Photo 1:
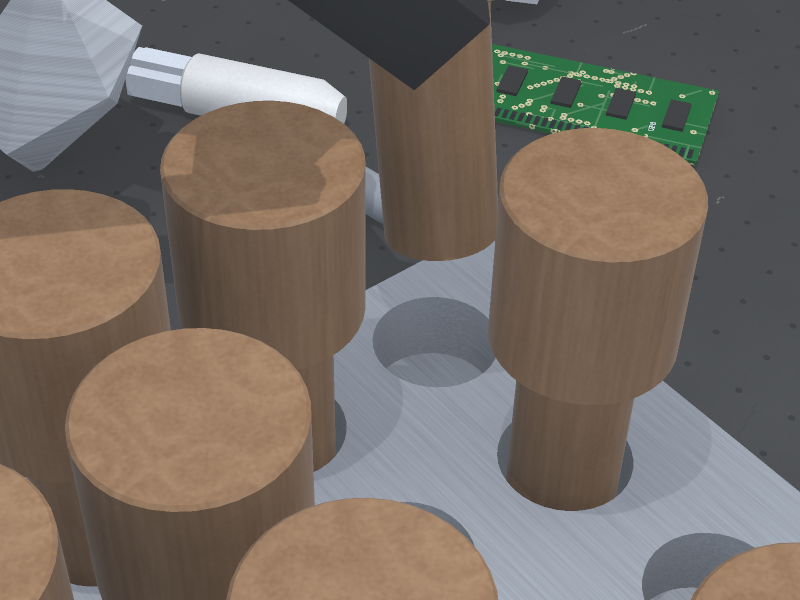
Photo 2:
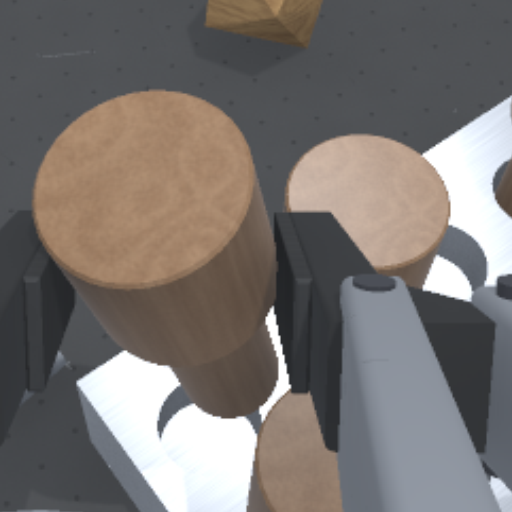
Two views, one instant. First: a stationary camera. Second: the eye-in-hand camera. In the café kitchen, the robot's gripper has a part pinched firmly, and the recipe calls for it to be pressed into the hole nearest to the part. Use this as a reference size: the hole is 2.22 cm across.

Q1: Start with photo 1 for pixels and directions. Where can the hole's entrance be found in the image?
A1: x=435, y=340

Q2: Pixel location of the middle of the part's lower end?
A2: x=441, y=230

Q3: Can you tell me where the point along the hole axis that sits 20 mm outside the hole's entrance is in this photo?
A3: x=439, y=256

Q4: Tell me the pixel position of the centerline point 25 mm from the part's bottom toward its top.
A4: x=432, y=88

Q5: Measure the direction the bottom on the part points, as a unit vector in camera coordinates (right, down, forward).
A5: [0.07, 0.83, 0.55]

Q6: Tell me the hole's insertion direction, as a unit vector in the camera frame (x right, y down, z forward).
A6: [-0.02, 0.72, 0.70]

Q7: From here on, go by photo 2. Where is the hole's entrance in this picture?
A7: x=209, y=425

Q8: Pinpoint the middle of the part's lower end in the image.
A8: x=230, y=370

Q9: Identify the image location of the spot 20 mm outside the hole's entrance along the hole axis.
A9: x=211, y=387

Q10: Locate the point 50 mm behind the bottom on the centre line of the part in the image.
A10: x=174, y=255

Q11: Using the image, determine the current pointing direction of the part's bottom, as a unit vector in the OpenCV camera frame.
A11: [0.21, 0.48, 0.85]

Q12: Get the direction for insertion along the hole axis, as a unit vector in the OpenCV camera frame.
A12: [0.02, 0.55, 0.83]

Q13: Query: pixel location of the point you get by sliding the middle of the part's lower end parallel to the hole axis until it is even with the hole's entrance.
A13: x=226, y=425

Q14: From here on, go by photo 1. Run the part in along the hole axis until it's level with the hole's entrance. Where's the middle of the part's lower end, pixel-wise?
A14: x=435, y=354

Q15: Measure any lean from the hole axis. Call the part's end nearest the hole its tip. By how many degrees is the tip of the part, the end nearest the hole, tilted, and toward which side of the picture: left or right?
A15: 5° to the right

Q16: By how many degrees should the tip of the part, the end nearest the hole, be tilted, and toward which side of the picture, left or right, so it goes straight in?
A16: 5° to the left

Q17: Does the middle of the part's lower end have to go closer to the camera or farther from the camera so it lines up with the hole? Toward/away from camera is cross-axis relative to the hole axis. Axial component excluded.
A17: Farther

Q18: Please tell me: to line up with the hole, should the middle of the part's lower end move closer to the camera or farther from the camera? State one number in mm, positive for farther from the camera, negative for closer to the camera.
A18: 3.4

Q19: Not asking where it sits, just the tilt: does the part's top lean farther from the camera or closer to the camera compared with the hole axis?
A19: Farther
